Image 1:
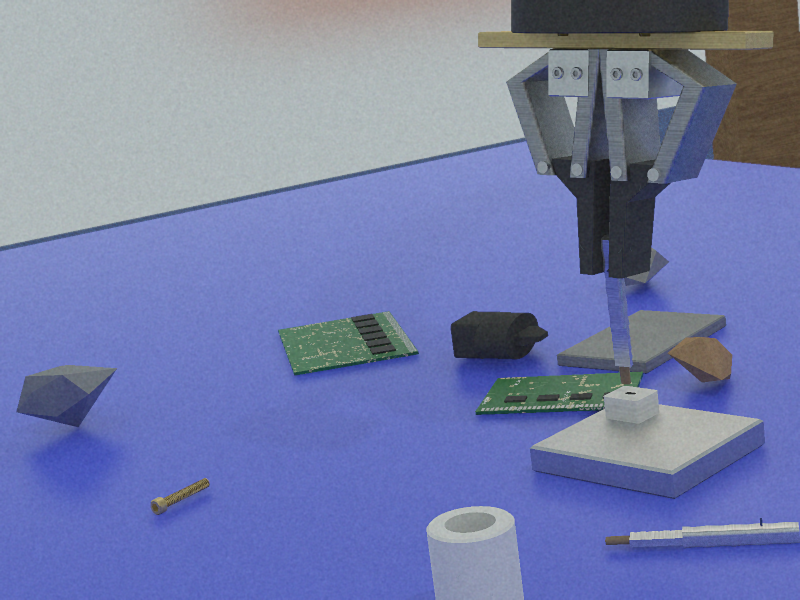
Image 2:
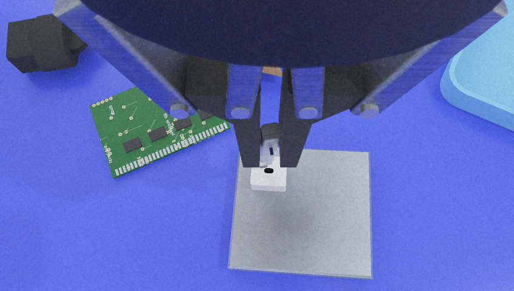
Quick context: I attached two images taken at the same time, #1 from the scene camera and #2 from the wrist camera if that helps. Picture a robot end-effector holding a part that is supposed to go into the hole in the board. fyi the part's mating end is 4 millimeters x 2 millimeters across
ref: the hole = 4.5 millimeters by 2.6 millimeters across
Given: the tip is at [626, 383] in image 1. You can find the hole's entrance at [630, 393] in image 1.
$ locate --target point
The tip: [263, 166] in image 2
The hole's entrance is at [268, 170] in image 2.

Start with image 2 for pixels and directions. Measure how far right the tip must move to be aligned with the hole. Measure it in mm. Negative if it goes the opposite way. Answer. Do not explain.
2.1
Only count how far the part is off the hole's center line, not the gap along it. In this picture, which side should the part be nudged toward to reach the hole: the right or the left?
It should be nudged toward the right.
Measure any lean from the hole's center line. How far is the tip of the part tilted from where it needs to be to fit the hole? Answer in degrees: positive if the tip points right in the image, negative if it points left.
-4°
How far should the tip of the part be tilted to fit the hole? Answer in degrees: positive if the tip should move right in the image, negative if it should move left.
+4°
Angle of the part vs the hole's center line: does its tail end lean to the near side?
yes
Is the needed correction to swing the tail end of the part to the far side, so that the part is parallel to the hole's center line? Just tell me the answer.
yes
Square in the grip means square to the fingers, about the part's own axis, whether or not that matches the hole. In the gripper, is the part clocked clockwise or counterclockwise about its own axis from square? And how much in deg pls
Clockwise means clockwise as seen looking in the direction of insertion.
Hard to tell from this view: somewhere between 8 degrees clockwise and 21 degrees counterclockwise. I'd look again from closer, or from another side.
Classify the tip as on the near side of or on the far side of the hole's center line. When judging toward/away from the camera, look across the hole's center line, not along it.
far side
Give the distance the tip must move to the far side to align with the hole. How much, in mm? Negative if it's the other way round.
-1.4
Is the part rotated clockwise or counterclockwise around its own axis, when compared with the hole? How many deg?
Hard to tell from this view: probably between 9 degrees counterclockwise and 38 degrees counterclockwise. A closer look or another angle would help.
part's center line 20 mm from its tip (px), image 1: [620, 336]
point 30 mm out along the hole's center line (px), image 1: [623, 317]
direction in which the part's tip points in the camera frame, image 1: [0.15, 0.91, 0.39]
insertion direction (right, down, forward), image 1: [0.13, 0.96, 0.23]
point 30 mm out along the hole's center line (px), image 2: [266, 146]
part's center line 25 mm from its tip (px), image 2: [266, 154]
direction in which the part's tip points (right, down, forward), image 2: [-0.02, 0.23, 0.97]
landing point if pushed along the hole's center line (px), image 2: [263, 168]
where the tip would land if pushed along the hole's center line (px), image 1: [626, 391]
